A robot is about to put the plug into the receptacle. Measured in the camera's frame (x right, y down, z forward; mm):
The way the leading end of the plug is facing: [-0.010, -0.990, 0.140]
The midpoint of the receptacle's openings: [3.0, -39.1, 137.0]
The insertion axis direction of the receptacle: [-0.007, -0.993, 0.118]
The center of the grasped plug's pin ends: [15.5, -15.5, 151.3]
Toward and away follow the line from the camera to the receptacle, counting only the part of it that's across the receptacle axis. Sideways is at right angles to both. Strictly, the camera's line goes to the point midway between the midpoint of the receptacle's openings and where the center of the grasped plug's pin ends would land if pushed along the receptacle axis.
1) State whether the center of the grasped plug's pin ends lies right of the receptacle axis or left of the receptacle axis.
Right
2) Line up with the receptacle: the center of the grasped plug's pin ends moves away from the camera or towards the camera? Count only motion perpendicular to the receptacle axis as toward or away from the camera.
Towards
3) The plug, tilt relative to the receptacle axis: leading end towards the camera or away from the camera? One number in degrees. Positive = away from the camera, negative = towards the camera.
1.3
